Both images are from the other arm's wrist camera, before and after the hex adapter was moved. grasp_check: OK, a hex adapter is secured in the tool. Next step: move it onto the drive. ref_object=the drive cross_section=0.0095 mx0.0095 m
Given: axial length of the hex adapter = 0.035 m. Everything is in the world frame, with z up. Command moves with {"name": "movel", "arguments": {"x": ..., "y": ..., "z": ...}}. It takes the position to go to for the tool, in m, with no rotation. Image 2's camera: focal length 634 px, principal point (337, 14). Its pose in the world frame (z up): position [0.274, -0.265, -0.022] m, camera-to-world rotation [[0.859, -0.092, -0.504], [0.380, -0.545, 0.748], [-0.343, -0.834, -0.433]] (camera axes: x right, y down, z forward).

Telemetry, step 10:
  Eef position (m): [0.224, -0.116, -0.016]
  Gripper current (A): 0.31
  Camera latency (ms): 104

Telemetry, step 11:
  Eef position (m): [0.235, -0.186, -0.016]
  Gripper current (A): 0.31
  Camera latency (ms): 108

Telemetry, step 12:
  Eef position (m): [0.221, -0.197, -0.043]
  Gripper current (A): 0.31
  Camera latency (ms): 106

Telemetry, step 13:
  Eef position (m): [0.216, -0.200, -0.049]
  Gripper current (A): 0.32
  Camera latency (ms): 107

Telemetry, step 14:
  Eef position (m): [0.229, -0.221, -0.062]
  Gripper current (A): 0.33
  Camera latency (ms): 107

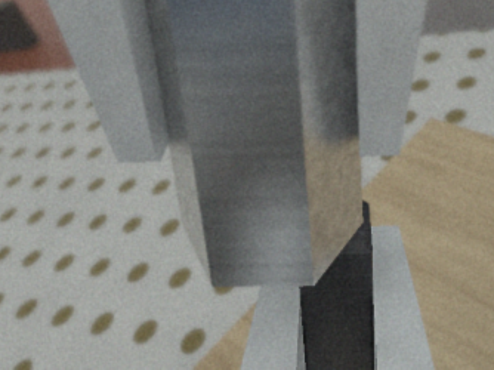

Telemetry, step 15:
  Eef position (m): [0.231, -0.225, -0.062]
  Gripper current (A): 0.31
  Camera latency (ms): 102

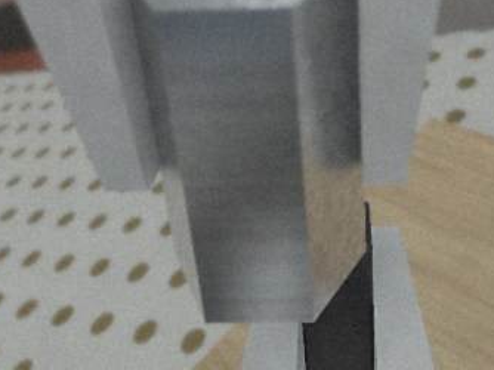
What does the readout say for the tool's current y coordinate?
-0.225
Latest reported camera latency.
102 ms
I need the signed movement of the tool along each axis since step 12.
[0.010, -0.028, -0.019]
